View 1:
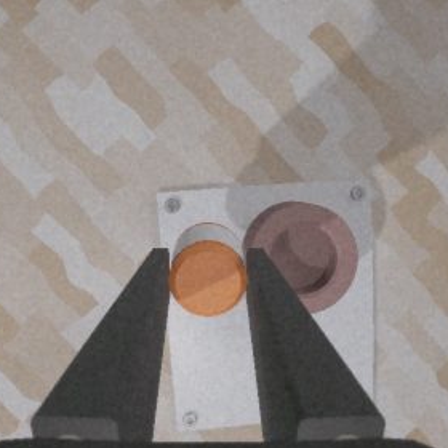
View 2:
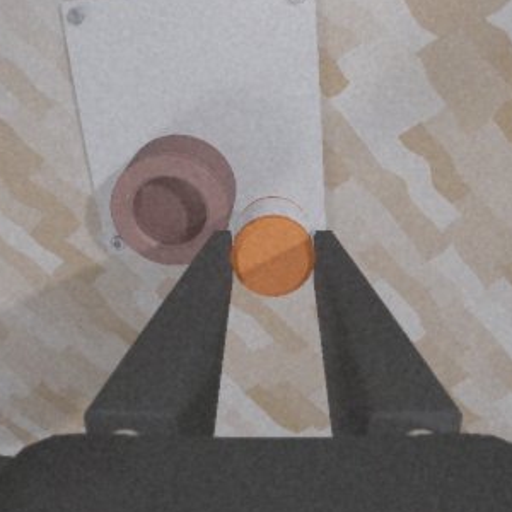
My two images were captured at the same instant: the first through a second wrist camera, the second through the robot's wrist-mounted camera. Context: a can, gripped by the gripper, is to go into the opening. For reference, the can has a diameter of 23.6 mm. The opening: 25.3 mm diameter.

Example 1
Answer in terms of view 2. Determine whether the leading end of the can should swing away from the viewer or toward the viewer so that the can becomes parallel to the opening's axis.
Toward
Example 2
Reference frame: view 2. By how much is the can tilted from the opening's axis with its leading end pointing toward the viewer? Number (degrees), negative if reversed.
-11
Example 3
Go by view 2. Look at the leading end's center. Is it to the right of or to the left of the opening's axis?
Right
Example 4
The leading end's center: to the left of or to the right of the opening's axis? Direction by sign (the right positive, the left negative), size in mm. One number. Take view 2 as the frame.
34.1
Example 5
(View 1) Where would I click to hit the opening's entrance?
(304, 260)
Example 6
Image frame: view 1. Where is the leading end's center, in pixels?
(208, 254)
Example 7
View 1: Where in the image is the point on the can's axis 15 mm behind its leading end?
(208, 268)
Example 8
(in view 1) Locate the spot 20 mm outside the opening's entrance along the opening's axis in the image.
(318, 268)
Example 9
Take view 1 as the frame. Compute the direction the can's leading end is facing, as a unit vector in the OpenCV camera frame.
[0.00, -0.34, 0.94]
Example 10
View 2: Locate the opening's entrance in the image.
(168, 213)
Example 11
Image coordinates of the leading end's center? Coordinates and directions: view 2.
(273, 230)
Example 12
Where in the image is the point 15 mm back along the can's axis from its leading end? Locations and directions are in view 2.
(273, 245)
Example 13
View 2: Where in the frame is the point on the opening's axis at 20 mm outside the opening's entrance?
(154, 243)
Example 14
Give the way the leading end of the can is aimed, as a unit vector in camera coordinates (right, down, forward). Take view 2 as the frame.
[0.00, -0.34, 0.94]
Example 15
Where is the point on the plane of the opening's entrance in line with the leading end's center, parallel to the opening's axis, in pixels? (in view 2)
(273, 224)
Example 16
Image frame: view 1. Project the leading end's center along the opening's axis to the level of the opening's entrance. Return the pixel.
(207, 252)
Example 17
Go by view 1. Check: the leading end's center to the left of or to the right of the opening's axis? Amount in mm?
34.8 mm left
